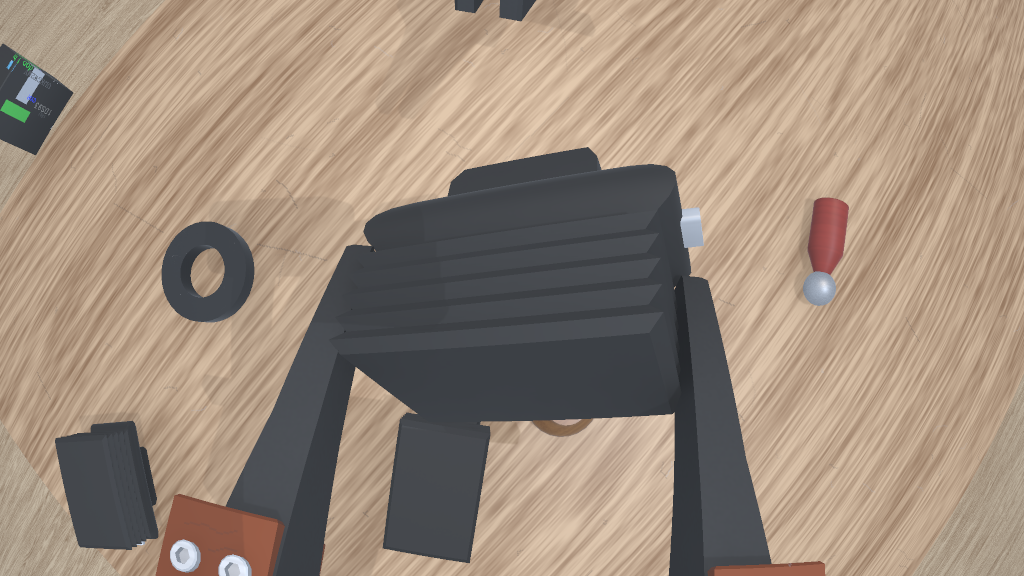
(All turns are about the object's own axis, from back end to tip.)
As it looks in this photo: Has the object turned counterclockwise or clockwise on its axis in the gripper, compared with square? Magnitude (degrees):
Counterclockwise, 21 degrees
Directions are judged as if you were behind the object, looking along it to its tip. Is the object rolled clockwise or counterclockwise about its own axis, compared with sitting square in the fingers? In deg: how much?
Counterclockwise, 21 degrees
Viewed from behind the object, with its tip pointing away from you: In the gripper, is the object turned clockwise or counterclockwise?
Counterclockwise
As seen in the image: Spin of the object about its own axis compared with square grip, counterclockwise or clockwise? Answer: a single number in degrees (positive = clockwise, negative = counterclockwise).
-21
